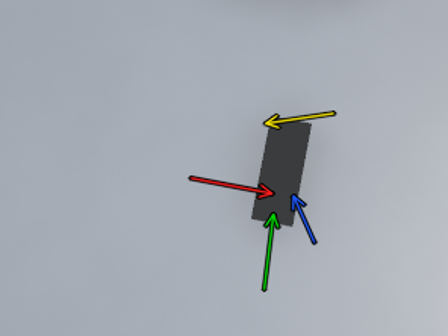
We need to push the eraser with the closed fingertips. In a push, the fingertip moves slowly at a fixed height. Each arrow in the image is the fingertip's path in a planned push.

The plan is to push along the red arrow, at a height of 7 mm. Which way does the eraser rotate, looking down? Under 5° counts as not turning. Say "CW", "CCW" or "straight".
CCW
